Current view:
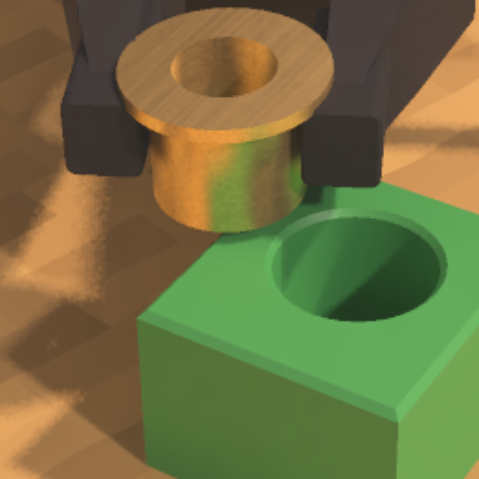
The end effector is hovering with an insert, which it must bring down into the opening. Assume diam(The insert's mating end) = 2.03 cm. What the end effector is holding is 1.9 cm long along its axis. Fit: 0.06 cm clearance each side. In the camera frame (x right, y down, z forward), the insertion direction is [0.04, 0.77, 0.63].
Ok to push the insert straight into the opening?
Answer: Not yet. Shift the insert 16.2 mm right and 14.0 mm to the near side. Then slide it straight in.
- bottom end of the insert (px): (230, 184)
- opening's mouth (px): (355, 262)
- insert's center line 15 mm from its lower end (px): (225, 90)
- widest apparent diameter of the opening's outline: 168 px
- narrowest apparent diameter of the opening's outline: 105 px
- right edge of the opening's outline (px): (440, 262)
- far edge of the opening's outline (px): (353, 211)
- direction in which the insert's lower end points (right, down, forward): [0.05, 0.76, 0.64]
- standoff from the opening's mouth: 2.1 mm
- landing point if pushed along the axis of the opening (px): (230, 197)
